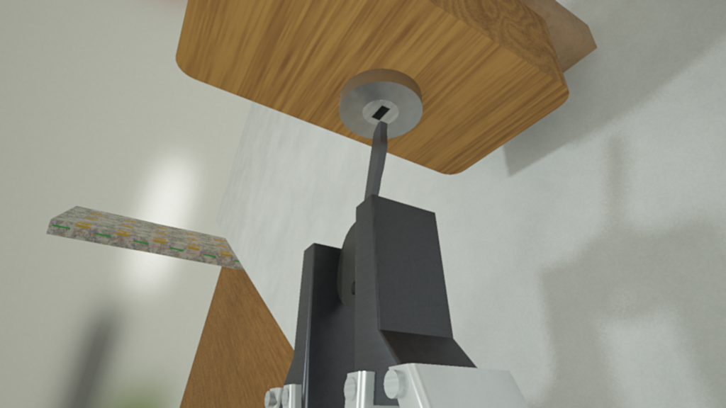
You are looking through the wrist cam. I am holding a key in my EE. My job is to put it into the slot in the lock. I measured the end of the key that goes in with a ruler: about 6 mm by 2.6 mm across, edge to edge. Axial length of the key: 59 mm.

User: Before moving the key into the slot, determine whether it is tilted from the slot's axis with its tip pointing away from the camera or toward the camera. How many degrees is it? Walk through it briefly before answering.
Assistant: If it were straight, the key would be seen about 49° from end-on
It's seen about 63° from end-on
Its back end leans 63 - 49 = 14° away from the camera, so its tip points toward the camera
Final answer: Toward, 14°

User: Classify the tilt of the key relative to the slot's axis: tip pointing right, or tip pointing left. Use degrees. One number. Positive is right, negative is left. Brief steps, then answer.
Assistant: Tip at [382, 123]
20 mm back along its center line: [374, 180]
If it were straight, that would be at [383, 174]
The difference has a component of 9.1 px left
At about 3.26 px/mm, that's 9.1 / 3.26 = 2.8 mm
Its back end leans asin(2.8 / 20) = 8° that way, so its tip points right
Final answer: 8
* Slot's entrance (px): [380, 112]
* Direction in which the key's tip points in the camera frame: [0.14, -0.95, 0.27]
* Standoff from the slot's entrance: 4.2 mm
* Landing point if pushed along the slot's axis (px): [382, 113]
